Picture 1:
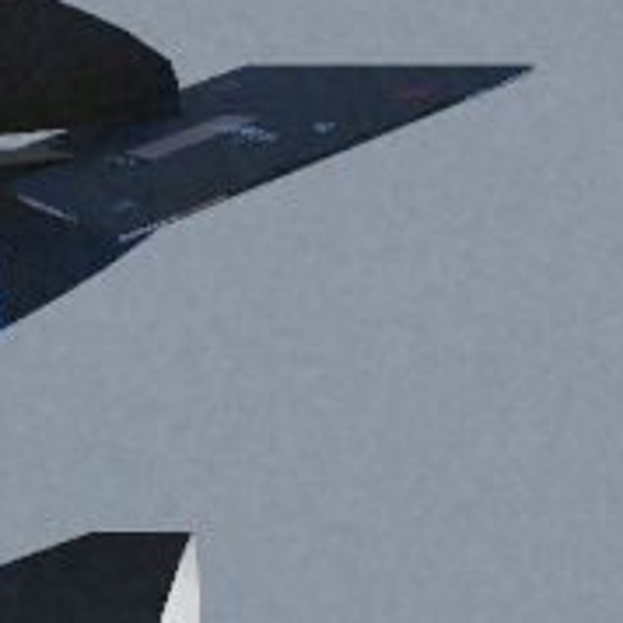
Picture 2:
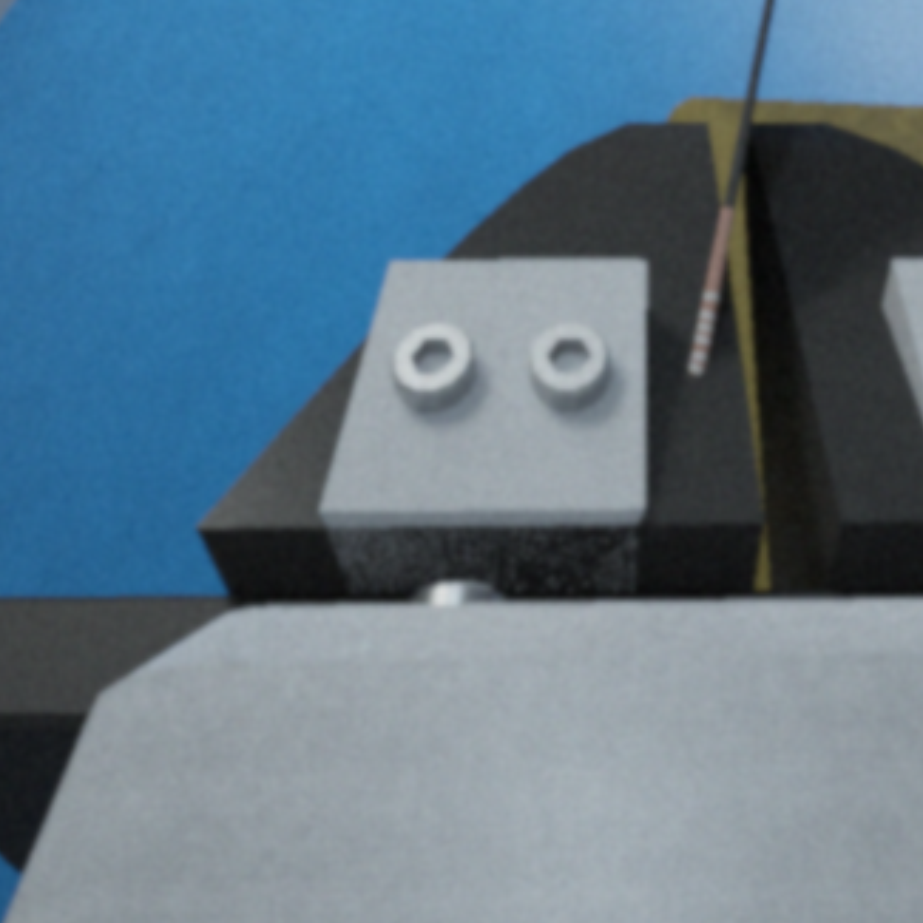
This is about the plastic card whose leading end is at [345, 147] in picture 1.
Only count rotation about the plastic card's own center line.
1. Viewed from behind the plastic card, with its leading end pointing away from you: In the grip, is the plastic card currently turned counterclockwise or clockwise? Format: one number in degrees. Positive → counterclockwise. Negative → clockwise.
-14

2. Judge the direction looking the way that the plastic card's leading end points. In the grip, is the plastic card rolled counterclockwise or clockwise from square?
Clockwise
